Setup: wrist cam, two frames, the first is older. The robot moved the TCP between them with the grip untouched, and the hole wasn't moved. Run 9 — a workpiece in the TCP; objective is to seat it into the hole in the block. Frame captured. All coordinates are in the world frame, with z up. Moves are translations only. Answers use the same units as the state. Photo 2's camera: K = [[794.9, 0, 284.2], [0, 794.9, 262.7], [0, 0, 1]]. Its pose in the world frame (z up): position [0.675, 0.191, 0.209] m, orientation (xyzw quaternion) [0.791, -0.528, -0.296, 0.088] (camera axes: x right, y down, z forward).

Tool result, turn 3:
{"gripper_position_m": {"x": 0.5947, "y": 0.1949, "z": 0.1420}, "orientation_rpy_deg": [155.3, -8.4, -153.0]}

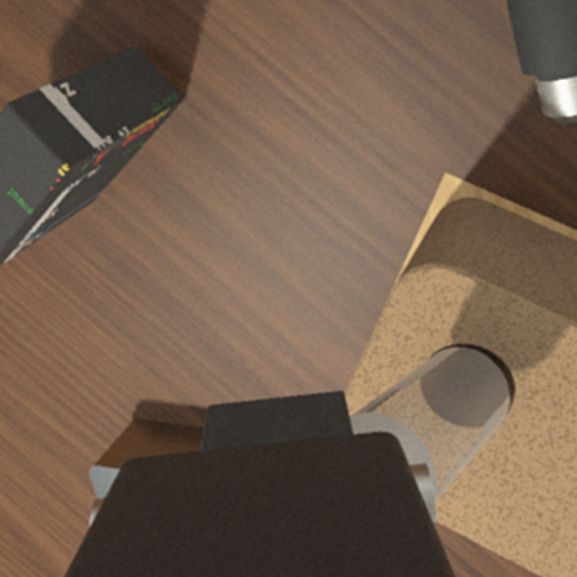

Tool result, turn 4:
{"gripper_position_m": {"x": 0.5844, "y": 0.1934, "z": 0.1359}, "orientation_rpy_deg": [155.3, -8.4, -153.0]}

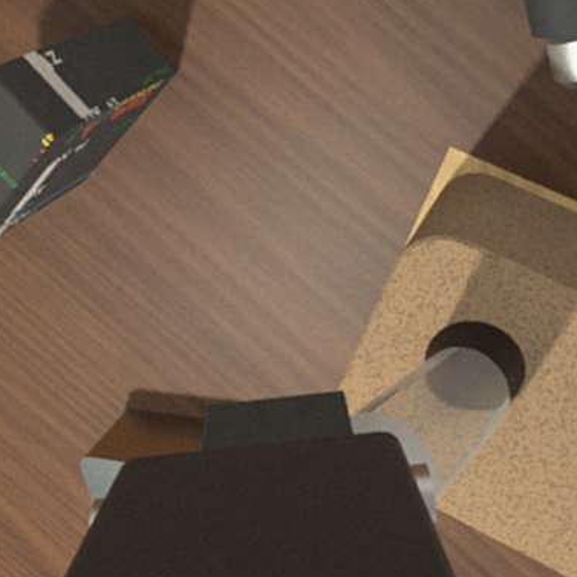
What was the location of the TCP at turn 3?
{"x": 0.5947, "y": 0.1949, "z": 0.1420}
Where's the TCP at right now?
{"x": 0.5844, "y": 0.1934, "z": 0.1359}
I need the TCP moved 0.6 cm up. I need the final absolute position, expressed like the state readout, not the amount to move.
{"x": 0.5844, "y": 0.1934, "z": 0.1419}
